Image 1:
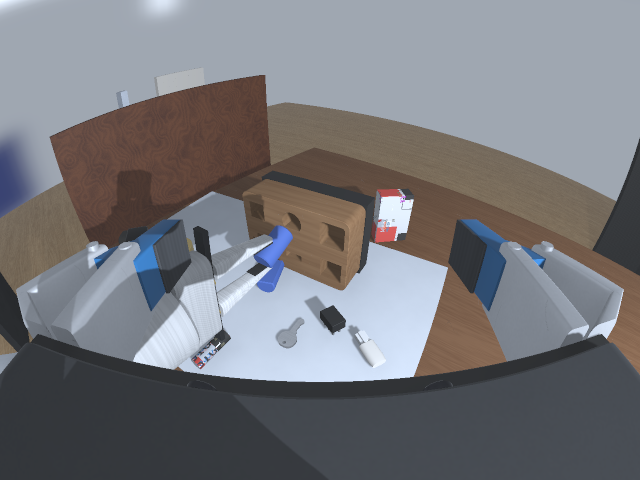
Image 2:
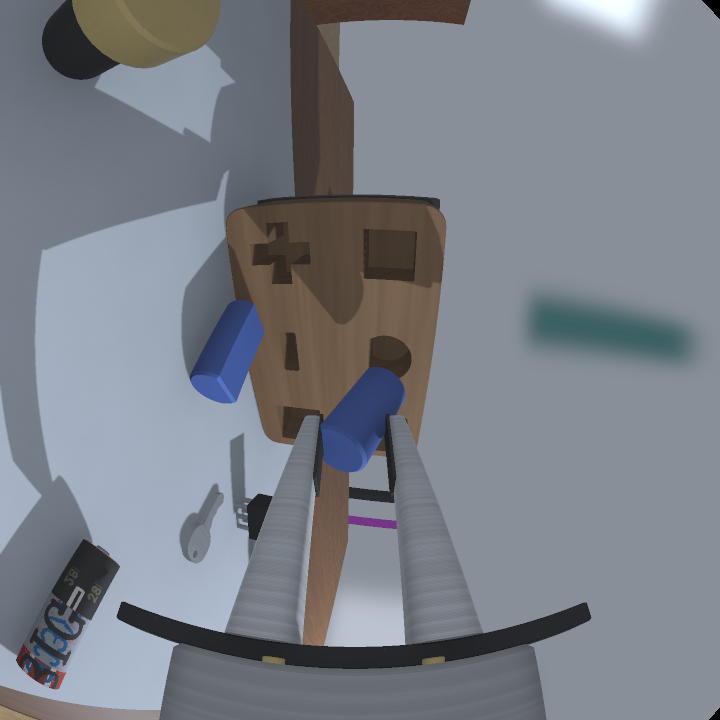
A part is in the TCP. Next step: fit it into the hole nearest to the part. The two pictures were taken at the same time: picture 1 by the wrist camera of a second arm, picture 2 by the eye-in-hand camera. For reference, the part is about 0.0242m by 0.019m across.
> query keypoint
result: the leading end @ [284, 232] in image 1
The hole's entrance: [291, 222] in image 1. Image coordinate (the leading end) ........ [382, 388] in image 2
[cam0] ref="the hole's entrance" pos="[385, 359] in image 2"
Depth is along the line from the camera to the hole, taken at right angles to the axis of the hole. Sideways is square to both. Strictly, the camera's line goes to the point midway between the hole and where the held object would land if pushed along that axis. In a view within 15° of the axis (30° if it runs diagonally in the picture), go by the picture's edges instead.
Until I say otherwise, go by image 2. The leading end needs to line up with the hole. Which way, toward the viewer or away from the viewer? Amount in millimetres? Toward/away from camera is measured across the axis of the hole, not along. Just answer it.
4 mm toward
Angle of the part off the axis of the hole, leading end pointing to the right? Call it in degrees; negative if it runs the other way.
18
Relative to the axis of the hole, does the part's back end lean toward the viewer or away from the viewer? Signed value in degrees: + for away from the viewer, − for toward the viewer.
1
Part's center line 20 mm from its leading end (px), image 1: [274, 245]
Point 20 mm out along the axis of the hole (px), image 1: [281, 231]
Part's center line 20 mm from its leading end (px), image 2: [364, 413]
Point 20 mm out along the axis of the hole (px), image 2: [381, 381]
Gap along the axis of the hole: 20 mm
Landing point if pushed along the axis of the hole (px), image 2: [385, 365]
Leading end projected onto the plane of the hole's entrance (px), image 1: [294, 223]
